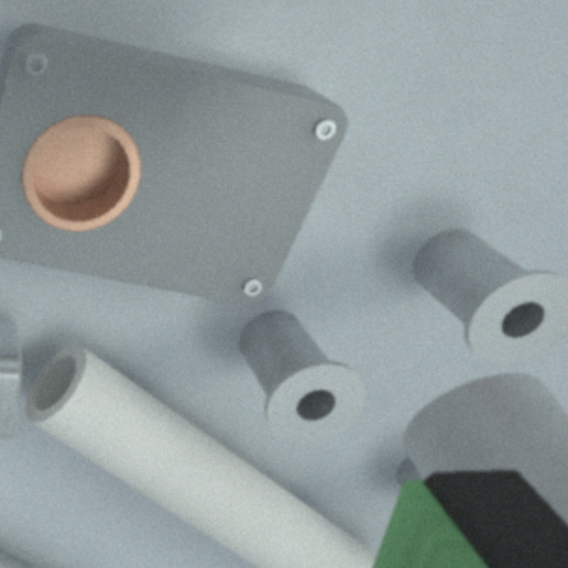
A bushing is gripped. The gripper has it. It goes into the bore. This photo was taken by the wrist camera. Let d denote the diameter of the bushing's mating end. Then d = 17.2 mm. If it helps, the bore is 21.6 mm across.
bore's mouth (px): (81,176)
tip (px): (472,418)
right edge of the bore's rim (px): (130,176)
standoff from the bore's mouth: 89.9 mm
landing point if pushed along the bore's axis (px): (247,180)
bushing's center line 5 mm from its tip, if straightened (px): (495,443)
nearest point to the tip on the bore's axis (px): (183,414)
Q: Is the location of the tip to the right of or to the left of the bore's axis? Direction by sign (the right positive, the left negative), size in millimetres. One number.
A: 37.0
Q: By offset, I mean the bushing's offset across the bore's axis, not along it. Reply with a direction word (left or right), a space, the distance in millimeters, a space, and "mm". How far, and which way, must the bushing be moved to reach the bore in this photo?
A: left 37.0 mm
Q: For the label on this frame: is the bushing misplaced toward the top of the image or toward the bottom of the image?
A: Bottom
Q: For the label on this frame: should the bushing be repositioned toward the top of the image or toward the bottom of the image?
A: Top
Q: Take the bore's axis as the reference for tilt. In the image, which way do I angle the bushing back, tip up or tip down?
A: Tip down
